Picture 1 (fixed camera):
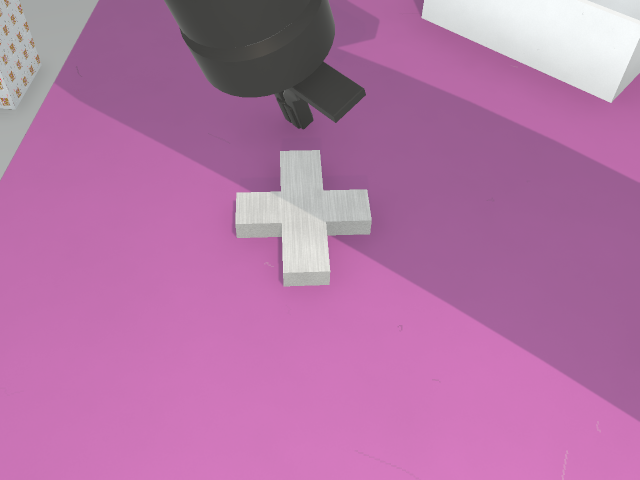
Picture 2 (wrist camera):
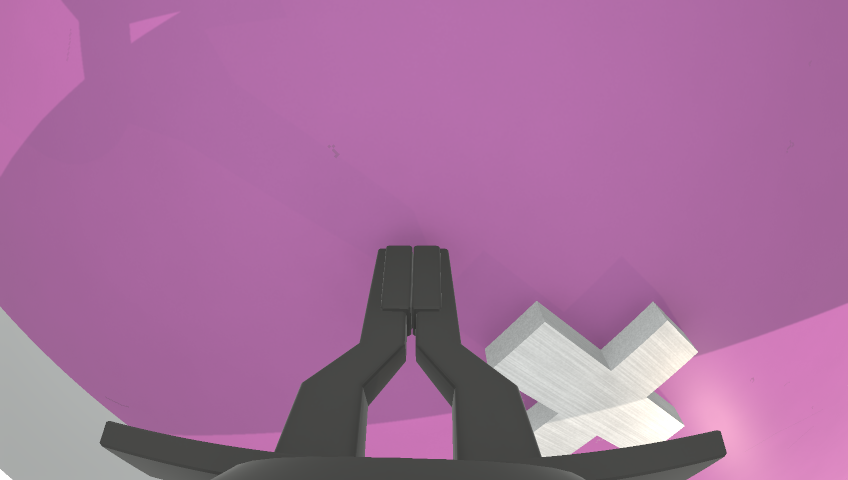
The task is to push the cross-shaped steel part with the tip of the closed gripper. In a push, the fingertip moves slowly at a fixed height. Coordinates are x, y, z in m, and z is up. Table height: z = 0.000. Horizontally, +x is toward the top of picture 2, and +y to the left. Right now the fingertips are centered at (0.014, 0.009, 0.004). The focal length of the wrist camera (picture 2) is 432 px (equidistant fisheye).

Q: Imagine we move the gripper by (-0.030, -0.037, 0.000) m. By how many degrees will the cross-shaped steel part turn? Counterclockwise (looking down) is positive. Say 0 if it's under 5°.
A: 0
